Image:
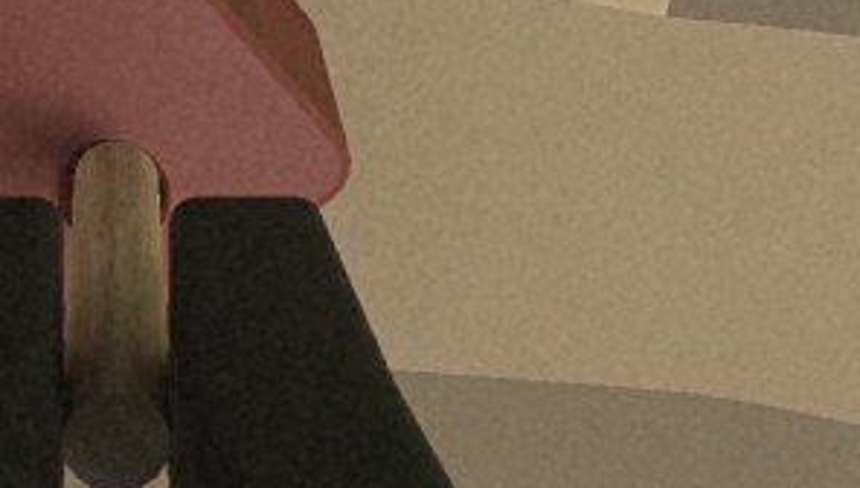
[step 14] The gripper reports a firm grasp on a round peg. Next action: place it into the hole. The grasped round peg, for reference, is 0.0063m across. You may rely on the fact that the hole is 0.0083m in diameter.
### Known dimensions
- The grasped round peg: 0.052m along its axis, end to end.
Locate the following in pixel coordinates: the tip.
[116, 181]

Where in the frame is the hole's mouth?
[110, 196]

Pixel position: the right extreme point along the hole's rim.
[163, 196]

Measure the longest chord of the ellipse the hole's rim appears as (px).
107

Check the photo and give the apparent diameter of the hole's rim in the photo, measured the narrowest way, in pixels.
101

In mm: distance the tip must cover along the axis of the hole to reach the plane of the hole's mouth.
6.6 mm

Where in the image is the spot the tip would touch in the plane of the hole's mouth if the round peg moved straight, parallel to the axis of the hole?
[116, 156]

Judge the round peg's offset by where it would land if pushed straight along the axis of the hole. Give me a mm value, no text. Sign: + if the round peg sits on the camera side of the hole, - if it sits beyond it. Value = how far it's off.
3.3

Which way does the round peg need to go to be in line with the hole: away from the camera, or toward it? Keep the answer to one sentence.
It needs to go away from the camera.

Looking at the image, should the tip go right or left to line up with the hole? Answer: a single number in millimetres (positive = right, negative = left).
-0.4

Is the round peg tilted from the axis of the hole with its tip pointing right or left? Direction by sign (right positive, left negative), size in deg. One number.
0
